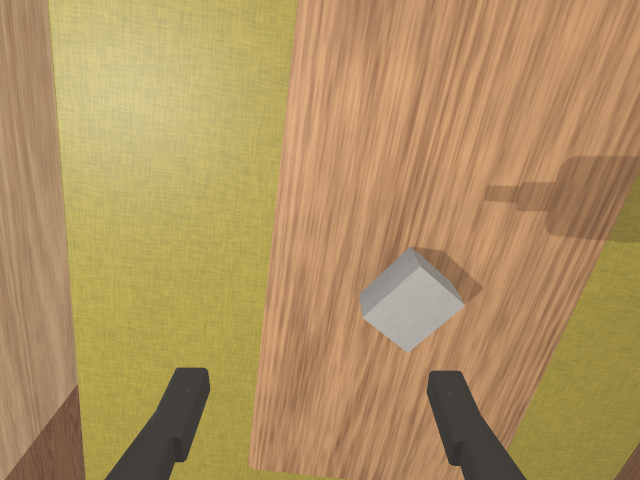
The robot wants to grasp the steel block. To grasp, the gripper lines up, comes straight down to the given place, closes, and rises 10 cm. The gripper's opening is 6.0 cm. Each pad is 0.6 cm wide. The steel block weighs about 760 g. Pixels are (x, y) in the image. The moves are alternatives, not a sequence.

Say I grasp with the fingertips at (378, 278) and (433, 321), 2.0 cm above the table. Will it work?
Yes

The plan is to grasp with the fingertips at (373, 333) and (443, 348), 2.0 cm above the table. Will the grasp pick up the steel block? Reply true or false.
false

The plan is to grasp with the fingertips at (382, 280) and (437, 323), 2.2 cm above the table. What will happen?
It's held firmly, and lifts cleanly.

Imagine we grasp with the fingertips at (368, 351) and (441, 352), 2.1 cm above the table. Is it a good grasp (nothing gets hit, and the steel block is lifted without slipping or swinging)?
No

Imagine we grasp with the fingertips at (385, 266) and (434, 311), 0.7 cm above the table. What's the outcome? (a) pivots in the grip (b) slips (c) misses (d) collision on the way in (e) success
e

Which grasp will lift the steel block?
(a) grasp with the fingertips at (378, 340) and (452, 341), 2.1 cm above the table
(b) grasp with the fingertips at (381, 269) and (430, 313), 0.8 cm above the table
(b)
